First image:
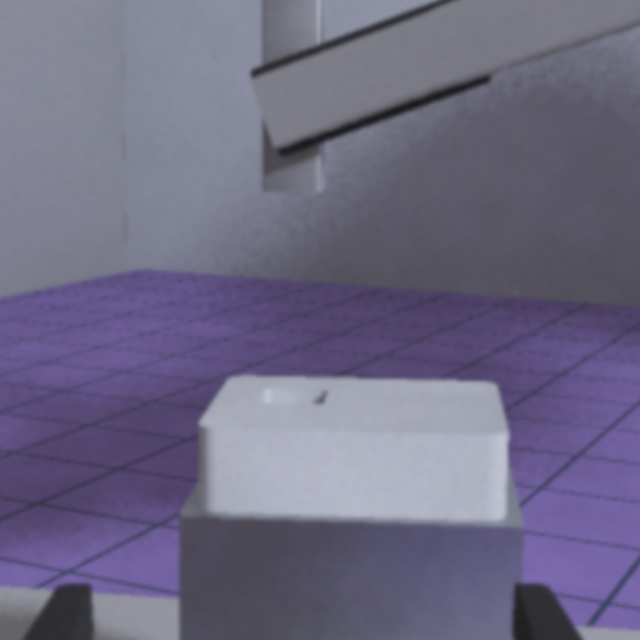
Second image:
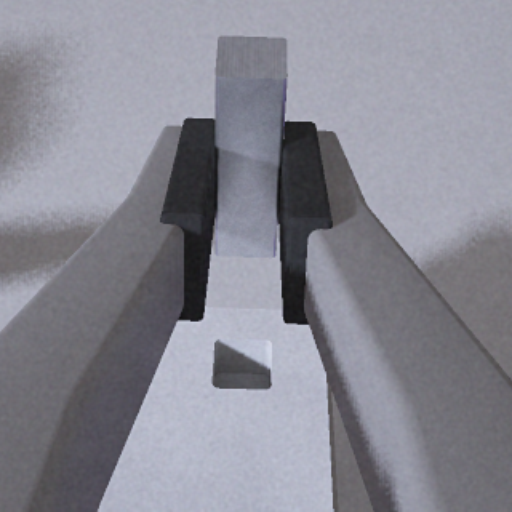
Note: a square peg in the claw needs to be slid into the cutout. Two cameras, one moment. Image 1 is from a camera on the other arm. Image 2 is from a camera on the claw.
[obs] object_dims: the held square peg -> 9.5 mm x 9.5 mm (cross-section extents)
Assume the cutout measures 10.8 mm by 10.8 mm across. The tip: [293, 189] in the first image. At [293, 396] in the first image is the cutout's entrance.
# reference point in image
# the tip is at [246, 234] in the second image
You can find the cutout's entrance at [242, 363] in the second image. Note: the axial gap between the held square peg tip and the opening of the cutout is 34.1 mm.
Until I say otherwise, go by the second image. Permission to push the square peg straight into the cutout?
Yes. It's lined up and straight, so slide it straight in.
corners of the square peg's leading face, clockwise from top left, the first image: [260, 191], [267, 187], [325, 188], [320, 192]
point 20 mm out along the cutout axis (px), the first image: [293, 276]
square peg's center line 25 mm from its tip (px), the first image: [294, 31]
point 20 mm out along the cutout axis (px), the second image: [245, 292]
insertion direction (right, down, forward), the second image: [-0.03, 0.76, 0.64]
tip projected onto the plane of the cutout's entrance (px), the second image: [242, 363]
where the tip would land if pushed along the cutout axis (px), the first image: [292, 396]
